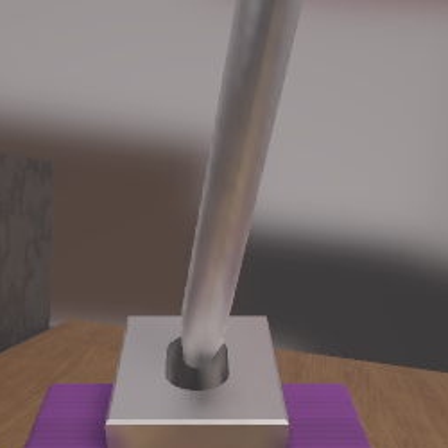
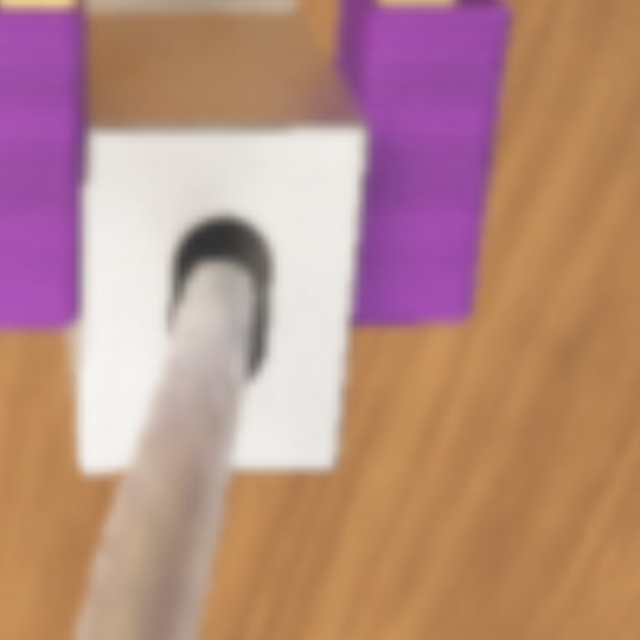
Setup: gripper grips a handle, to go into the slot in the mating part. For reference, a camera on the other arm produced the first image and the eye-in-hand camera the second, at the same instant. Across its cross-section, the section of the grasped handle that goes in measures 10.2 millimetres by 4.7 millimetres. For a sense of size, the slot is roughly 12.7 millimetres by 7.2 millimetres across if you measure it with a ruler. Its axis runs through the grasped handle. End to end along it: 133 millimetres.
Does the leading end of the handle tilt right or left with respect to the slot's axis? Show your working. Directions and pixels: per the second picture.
Leading end at [221, 321]
30 mm back along its center line: [183, 465]
If it were straight, that would be at [271, 497]
The difference has a component of 75.3 px left
At about 17.66 px/mm, that's 75.3 / 17.66 = 4.3 mm
Its rear end leans asin(4.3 / 30) = 8° that way, so its leading end points right
Answer: right

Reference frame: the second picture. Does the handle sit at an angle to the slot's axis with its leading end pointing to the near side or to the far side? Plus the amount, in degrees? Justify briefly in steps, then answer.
Leading end at [221, 321]
30 mm back along its center line: [183, 465]
If it were straight, that would be at [271, 497]
The difference has a component of 53.7 px to the near side
At about 16.21 px/mm, that's 53.7 / 16.21 = 3.3 mm
Its rear end leans asin(3.3 / 30) = 6° that way, so its leading end points to the far side
Answer: far side, 6°
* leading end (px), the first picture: [196, 353]
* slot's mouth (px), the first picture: [197, 360]
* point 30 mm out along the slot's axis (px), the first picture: [197, 54]
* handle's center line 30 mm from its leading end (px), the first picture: [256, 55]
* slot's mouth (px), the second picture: [219, 308]
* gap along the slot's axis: 0.5 mm
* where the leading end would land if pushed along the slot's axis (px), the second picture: [220, 319]
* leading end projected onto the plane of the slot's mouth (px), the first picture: [196, 357]
